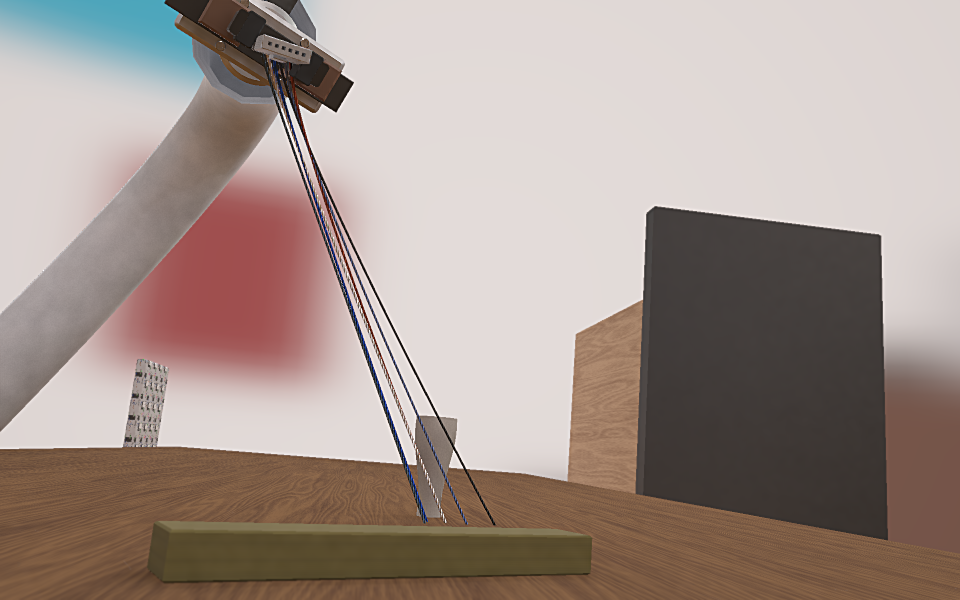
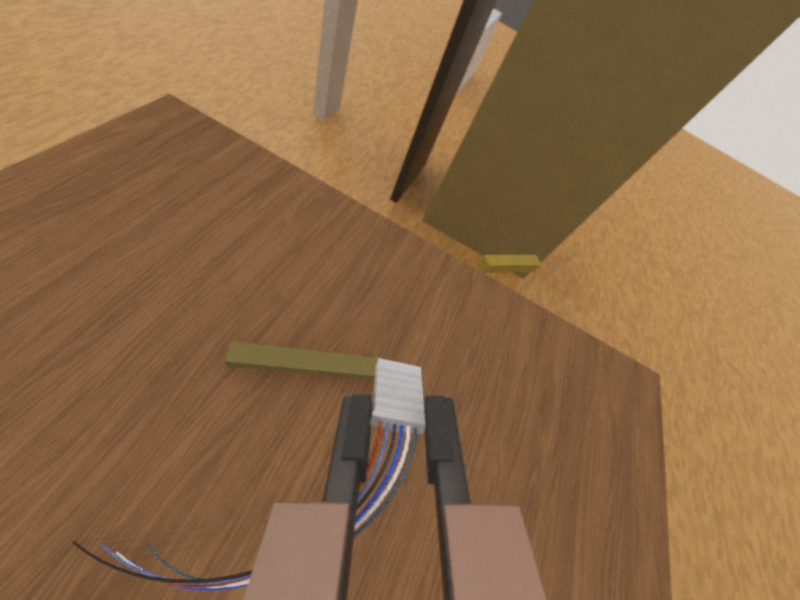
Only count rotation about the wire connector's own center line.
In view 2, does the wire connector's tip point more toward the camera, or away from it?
Away
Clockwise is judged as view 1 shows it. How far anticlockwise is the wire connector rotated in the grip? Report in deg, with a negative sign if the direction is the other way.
+15
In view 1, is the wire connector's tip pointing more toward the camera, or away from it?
Toward
